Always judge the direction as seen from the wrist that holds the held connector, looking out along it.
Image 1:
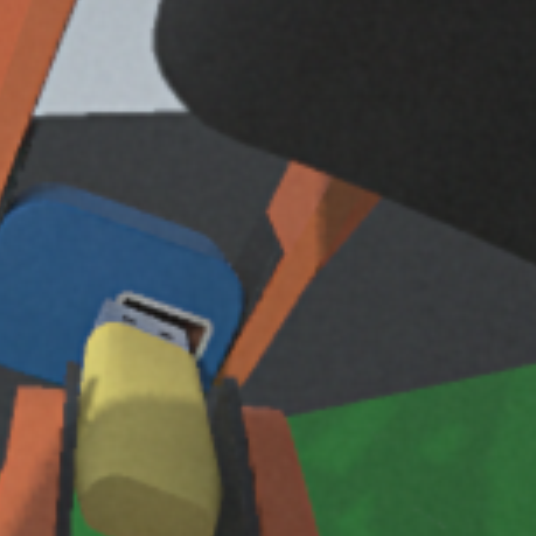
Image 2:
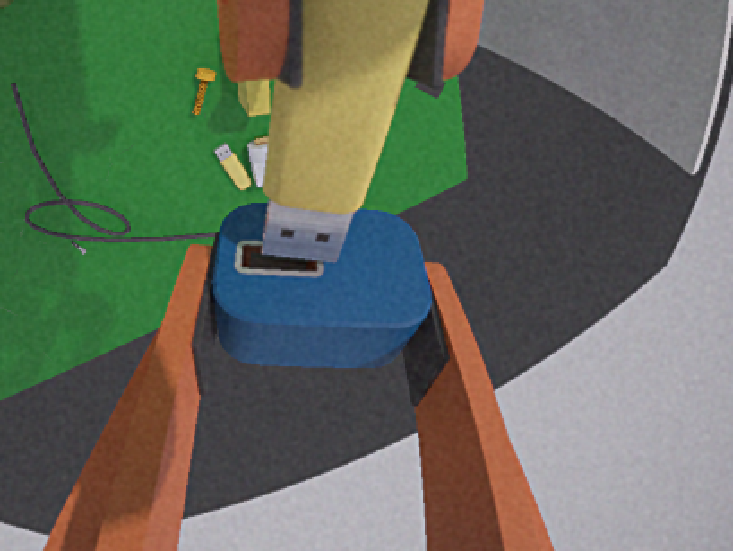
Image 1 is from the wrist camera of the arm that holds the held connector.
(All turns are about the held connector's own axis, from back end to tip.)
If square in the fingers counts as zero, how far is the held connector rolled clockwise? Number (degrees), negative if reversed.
17

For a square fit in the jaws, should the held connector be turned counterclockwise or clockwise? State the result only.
Counterclockwise

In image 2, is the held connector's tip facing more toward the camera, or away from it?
Away
